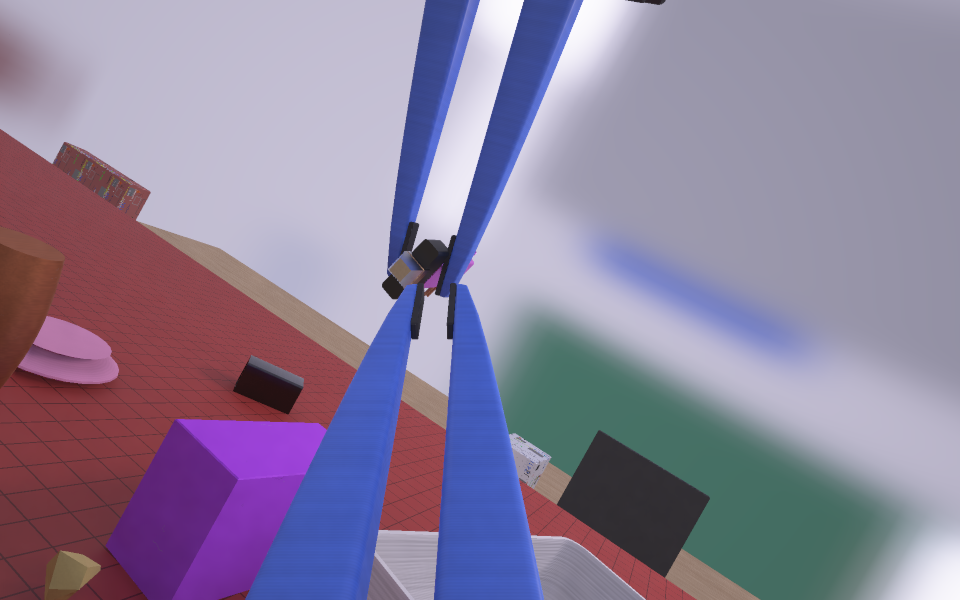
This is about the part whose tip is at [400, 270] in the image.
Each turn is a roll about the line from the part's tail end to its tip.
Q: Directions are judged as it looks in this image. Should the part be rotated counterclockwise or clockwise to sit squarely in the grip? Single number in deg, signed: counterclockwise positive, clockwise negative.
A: 30
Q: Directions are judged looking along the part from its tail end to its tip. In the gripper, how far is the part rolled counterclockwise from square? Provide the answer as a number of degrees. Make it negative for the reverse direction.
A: 30
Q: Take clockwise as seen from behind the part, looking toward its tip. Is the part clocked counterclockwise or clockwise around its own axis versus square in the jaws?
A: Counterclockwise
